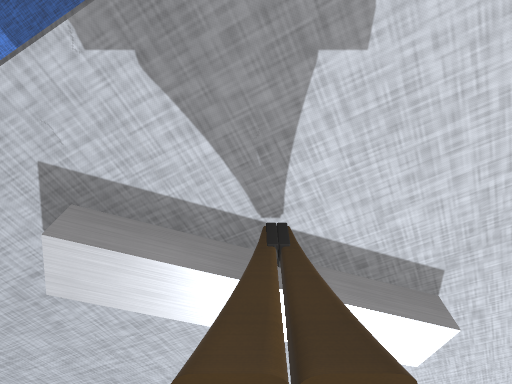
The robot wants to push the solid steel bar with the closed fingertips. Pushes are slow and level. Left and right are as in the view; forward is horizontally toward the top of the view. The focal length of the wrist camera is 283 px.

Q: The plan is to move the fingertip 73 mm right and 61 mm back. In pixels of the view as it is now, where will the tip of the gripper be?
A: (390, 310)

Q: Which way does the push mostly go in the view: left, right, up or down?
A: right

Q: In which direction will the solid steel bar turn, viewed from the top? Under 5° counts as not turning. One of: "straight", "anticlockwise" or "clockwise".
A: clockwise
